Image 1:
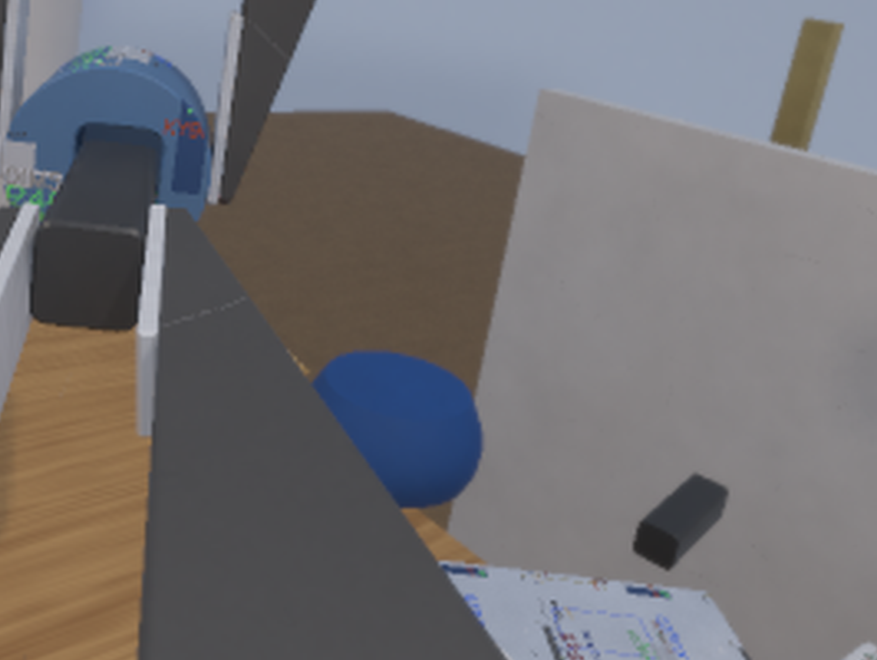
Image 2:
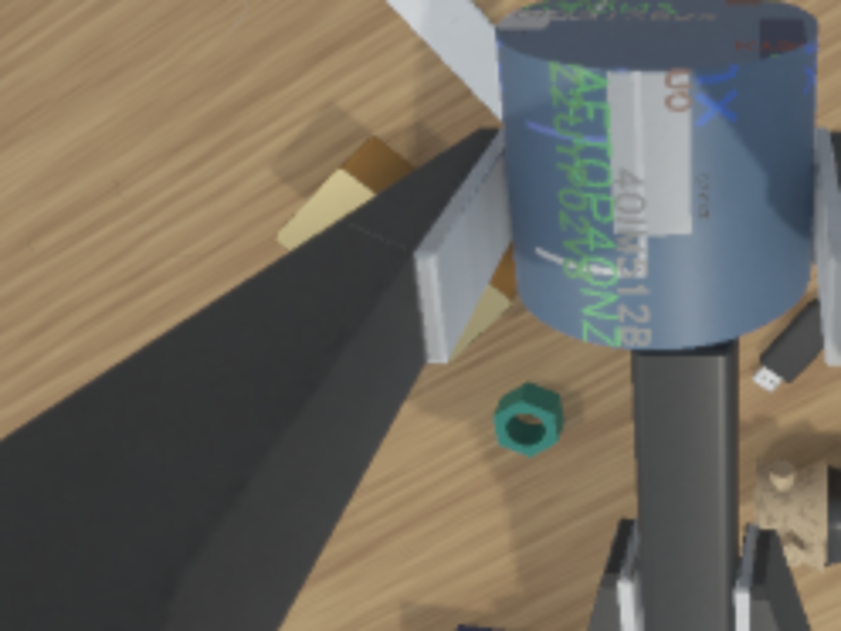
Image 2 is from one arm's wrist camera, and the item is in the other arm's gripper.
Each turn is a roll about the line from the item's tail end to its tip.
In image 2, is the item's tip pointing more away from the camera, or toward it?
Toward
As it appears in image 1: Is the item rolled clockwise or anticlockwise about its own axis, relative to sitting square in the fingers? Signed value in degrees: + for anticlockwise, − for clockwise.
-6
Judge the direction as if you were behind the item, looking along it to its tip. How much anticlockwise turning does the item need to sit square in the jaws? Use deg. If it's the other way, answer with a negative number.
+6
